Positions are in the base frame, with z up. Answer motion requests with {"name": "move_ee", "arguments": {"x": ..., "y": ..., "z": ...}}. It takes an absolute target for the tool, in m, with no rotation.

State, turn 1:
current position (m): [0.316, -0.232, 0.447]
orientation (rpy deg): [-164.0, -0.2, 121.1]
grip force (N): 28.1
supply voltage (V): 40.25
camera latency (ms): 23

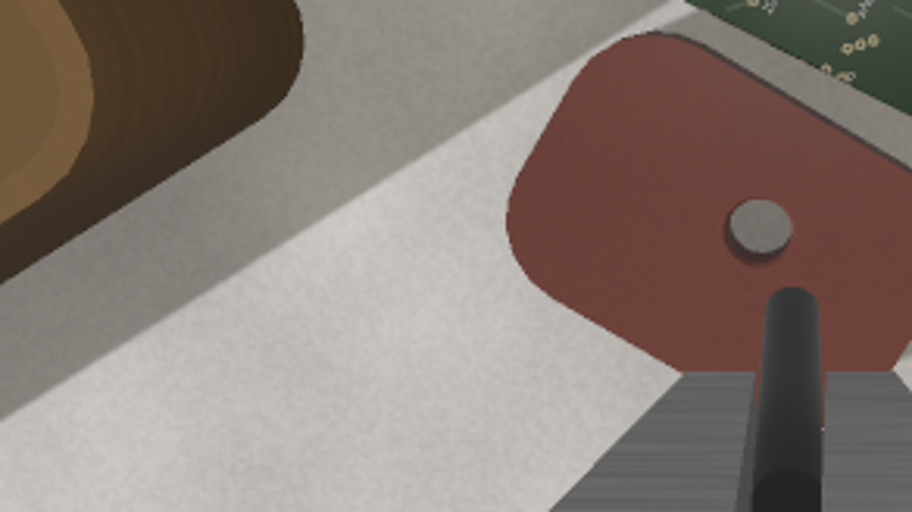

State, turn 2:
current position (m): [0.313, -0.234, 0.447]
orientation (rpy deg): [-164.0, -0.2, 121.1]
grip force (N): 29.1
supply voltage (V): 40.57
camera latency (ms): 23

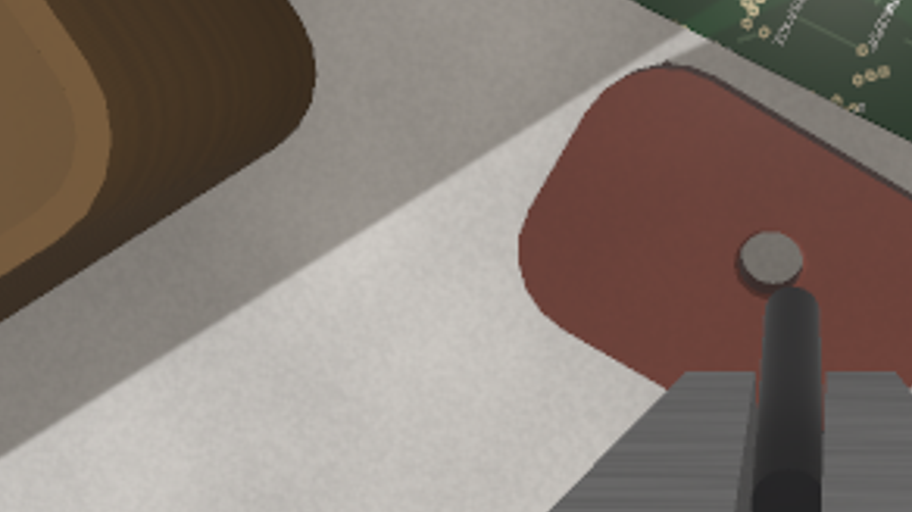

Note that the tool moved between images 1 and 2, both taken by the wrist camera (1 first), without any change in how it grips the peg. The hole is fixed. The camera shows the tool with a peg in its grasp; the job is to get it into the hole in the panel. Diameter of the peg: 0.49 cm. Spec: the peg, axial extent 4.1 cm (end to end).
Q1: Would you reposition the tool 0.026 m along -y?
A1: {"name": "move_ee", "arguments": {"x": 0.313, "y": -0.260, "z": 0.447}}
